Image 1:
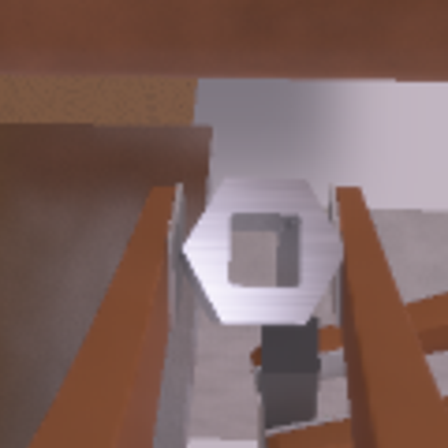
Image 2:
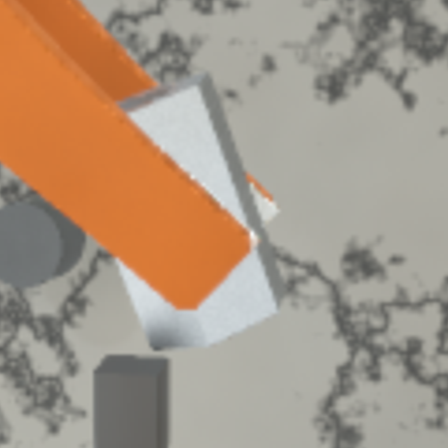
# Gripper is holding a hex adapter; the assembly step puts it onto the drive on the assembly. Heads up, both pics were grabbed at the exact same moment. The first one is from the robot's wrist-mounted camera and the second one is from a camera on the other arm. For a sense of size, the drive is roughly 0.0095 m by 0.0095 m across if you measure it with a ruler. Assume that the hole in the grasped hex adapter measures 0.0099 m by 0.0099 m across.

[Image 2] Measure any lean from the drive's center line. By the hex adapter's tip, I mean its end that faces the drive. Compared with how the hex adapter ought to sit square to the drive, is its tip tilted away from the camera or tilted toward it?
Away from the camera
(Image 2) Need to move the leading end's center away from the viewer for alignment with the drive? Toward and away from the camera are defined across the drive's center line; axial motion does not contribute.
No
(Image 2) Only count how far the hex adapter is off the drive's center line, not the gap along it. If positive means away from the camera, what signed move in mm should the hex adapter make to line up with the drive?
-5 mm
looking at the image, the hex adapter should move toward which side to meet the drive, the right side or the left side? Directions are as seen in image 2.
the left side
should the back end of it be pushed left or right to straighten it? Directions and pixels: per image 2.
right
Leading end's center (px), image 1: (246, 262)
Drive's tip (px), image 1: (290, 344)
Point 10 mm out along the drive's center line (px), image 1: (290, 322)
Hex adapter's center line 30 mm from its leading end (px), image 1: (262, 251)
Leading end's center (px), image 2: (220, 319)
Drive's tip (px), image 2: (131, 364)
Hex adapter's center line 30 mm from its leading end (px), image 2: (148, 127)
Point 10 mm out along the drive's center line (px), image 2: (131, 297)
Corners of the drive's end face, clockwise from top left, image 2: (107, 354), (169, 357), (157, 376), (91, 372)
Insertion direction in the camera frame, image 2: [0.00, 0.96, 0.28]
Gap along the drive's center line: 6 mm
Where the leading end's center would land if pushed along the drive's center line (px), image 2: (219, 355)
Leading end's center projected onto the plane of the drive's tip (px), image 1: (247, 275)
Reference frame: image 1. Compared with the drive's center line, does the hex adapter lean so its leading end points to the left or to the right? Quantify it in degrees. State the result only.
Left, 5°
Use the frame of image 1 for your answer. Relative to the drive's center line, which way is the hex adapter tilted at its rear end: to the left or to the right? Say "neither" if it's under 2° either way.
Right
